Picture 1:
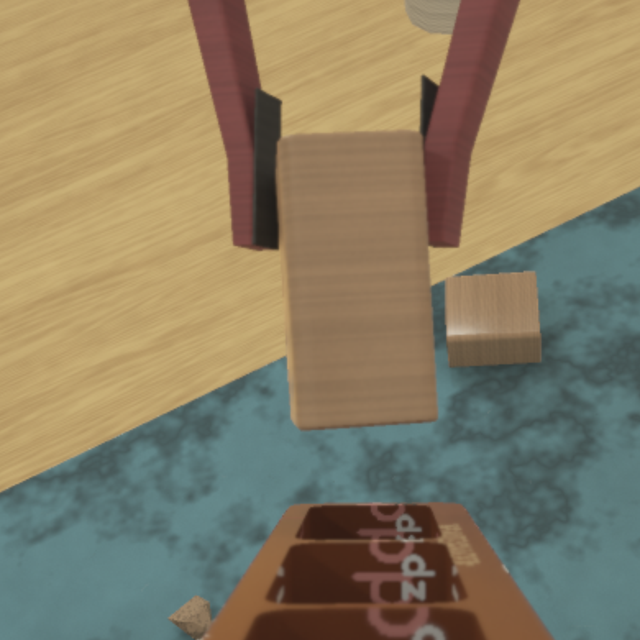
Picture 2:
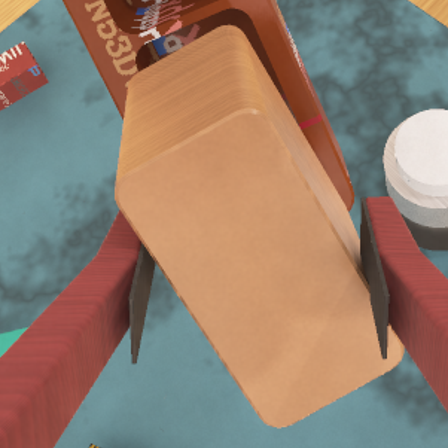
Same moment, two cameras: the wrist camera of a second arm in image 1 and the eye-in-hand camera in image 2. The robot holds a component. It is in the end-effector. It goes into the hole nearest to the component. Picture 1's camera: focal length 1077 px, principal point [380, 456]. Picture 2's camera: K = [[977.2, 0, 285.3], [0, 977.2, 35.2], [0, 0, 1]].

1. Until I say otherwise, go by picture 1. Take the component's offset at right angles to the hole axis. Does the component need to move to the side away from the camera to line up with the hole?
Yes
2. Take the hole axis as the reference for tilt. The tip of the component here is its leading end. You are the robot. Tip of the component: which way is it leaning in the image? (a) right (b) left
a
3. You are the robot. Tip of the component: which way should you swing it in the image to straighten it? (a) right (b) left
b
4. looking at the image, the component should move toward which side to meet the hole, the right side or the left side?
the right side
